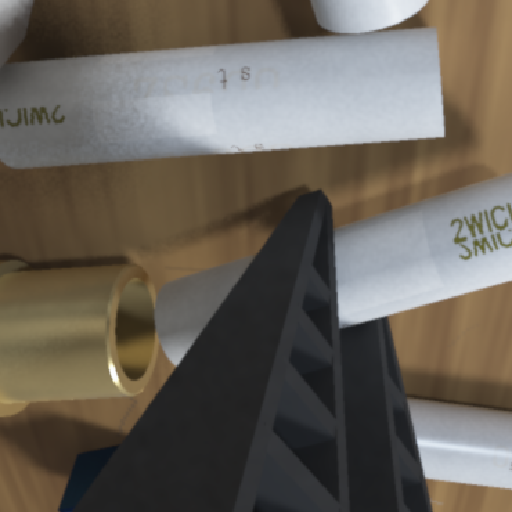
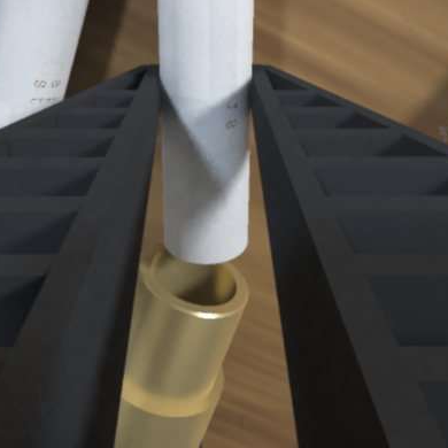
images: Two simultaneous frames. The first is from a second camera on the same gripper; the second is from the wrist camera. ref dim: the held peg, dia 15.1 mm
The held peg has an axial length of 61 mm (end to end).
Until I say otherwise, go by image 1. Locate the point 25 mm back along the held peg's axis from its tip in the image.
[317, 284]
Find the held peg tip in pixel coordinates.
[182, 324]
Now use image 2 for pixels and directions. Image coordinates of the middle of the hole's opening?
[194, 275]
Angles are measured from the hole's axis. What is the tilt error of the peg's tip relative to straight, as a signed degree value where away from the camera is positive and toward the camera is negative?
+3.6°
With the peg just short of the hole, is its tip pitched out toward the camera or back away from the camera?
Back away from the camera
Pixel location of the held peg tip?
[205, 239]
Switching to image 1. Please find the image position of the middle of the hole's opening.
[136, 328]
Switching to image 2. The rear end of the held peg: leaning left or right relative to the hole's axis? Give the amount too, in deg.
17.3° left
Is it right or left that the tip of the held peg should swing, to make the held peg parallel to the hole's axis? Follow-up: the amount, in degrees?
17.3° left
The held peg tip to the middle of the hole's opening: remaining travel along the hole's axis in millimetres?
7.9 mm
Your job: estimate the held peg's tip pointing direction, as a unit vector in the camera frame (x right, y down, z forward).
[0.00, 0.94, 0.34]
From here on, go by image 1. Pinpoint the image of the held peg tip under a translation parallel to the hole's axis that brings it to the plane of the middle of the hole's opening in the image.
[136, 327]
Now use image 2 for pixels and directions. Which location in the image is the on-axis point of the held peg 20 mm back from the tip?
[205, 138]
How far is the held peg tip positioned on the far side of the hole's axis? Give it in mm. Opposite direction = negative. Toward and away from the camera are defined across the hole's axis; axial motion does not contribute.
-0.1
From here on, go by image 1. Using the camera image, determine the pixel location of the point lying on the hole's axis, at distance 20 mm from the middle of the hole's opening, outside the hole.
[254, 321]
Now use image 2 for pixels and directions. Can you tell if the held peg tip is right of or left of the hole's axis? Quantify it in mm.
0.3 mm left
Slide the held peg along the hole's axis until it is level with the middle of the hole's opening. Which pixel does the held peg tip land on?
[193, 275]
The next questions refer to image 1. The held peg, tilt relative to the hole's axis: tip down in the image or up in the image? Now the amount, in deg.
11.4° down
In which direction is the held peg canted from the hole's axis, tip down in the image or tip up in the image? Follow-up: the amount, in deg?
11.4° down
